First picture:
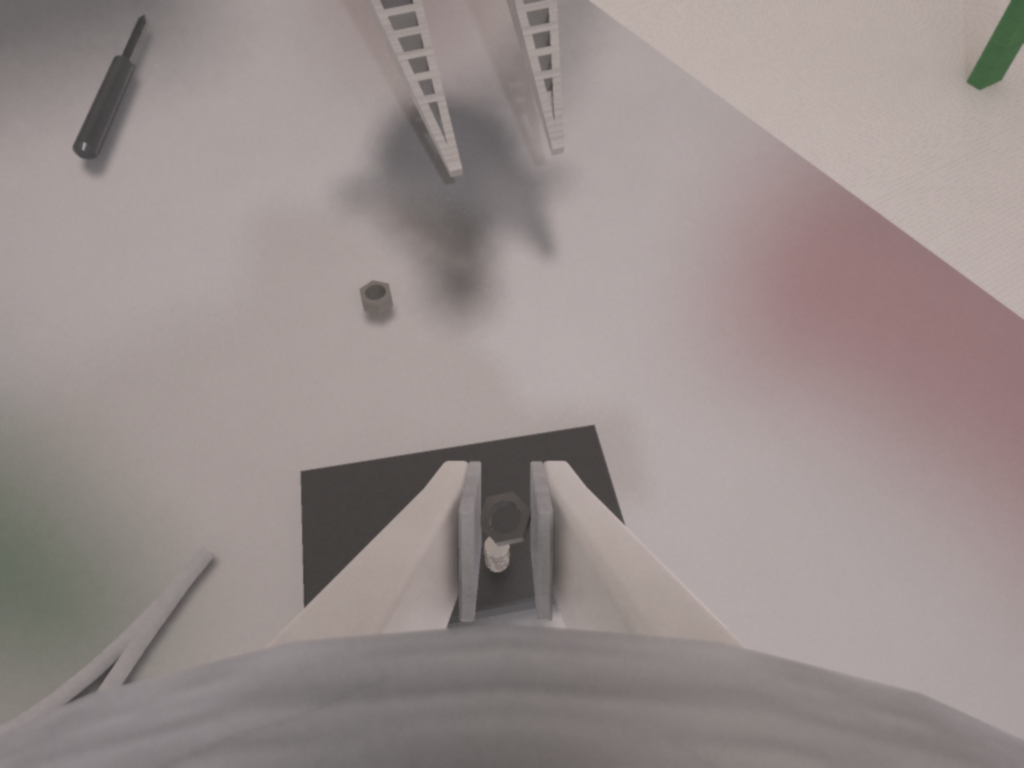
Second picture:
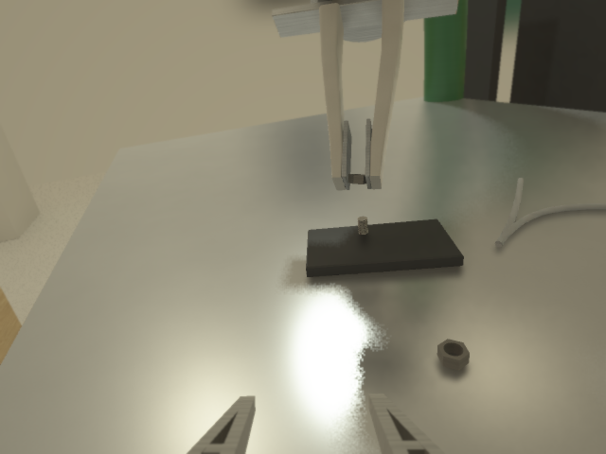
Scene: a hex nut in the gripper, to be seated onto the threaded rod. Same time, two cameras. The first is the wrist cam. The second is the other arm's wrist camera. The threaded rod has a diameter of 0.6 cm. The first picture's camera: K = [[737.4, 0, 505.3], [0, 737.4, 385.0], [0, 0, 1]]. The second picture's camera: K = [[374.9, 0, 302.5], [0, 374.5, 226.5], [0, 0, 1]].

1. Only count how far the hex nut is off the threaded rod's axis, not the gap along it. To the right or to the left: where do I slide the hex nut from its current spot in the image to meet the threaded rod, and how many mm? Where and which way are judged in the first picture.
To the left, 2 mm
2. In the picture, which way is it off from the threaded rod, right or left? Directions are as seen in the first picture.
right
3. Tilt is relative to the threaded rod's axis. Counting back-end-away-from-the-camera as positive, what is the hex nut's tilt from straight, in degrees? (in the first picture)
-15 degrees
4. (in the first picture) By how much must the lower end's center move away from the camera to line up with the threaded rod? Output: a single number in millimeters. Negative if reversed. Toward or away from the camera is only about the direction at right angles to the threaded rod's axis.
4
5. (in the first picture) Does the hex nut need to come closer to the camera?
No.
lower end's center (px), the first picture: (507, 521)
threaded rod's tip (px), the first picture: (496, 545)
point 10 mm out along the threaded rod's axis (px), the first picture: (496, 526)
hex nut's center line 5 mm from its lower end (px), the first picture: (504, 516)
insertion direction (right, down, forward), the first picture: [0.00, 0.59, 0.81]
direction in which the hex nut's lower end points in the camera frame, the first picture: [0.11, 0.36, 0.93]
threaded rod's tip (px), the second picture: (362, 218)
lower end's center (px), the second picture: (357, 183)
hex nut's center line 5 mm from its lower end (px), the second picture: (358, 174)
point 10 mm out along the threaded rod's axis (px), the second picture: (361, 202)
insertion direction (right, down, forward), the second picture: [0.11, 0.90, 0.42]
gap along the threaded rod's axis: 20 mm
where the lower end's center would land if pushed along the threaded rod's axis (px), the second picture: (359, 215)
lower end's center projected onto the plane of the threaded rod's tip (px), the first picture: (506, 560)
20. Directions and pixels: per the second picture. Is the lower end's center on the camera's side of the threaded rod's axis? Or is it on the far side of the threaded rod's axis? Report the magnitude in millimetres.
far side, 4 mm
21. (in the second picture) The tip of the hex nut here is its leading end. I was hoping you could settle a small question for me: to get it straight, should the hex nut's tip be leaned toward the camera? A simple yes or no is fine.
No
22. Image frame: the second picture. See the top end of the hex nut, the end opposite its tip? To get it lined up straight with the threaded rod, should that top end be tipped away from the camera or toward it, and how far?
Toward the camera, 14 degrees.
